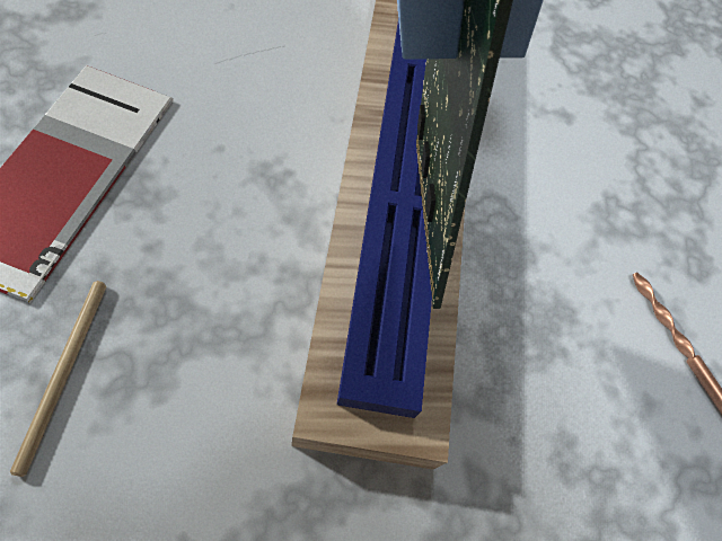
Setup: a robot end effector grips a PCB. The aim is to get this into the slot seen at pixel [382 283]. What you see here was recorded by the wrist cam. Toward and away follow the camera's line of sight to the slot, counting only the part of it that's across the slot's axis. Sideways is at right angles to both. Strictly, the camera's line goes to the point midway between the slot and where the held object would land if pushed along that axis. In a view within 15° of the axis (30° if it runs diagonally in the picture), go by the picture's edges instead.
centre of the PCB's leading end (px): [426, 216]
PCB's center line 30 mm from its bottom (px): [443, 114]
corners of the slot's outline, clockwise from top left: [389, 204], [396, 205], [374, 375], [365, 373]
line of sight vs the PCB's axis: 44°
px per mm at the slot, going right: 3.4
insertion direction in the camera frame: [-0.13, 0.44, 0.89]
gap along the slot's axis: 33.2 mm
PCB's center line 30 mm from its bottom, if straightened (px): [461, 138]
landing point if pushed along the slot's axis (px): [400, 273]
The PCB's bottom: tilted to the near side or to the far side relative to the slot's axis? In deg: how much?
near side, 9°
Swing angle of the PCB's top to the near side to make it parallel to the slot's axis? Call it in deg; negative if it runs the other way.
9
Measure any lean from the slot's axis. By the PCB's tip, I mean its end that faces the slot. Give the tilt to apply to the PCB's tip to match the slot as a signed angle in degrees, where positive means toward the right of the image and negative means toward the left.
-10°
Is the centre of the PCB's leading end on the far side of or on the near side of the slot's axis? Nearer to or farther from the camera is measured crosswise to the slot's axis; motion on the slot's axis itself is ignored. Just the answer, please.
far side
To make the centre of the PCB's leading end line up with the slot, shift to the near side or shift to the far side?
near side
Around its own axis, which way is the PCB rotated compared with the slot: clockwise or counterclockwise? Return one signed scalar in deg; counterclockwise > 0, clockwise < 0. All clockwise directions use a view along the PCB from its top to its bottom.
7
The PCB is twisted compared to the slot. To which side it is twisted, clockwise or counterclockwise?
Counterclockwise
